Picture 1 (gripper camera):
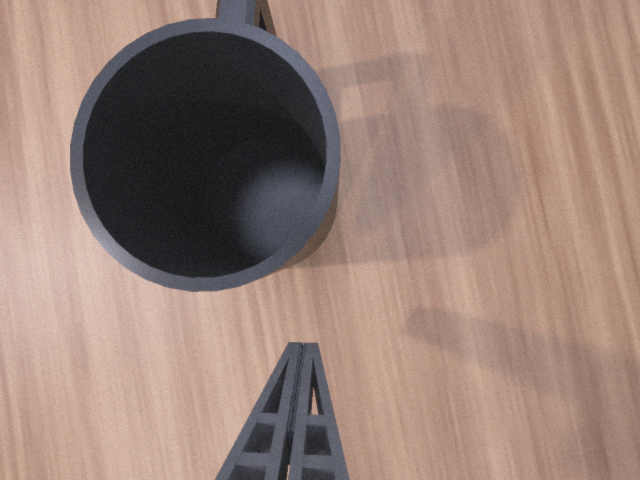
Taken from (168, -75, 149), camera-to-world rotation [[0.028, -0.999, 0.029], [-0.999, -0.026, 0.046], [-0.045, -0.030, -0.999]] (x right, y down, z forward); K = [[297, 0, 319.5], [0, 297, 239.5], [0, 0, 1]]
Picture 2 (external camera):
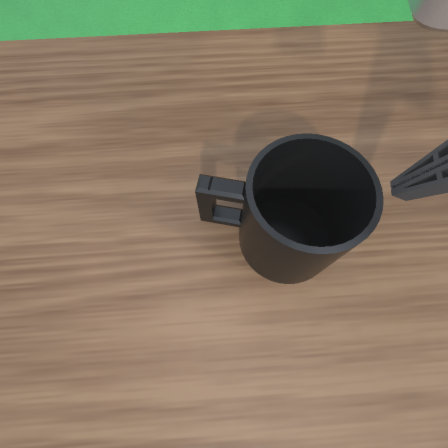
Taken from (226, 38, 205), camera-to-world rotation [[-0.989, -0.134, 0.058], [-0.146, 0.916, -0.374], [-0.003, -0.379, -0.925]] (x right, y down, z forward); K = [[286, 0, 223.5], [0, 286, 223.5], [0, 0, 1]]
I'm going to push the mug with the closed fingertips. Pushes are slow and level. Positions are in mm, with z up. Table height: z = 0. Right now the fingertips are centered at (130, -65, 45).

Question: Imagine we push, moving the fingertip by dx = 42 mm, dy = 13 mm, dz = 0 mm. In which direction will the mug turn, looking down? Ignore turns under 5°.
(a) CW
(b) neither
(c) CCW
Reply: b

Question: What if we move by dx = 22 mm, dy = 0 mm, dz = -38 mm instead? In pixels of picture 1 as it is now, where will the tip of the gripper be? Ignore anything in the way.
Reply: (313, 281)

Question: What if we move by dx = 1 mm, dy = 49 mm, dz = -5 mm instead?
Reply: (174, 342)

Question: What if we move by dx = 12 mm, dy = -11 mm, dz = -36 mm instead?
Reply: (335, 304)

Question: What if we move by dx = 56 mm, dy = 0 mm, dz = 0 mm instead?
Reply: (308, 197)

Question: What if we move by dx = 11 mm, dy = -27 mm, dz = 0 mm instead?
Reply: (381, 326)

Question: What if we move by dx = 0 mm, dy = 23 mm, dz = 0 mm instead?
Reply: (238, 353)

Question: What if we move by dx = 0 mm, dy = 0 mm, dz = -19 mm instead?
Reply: (308, 340)
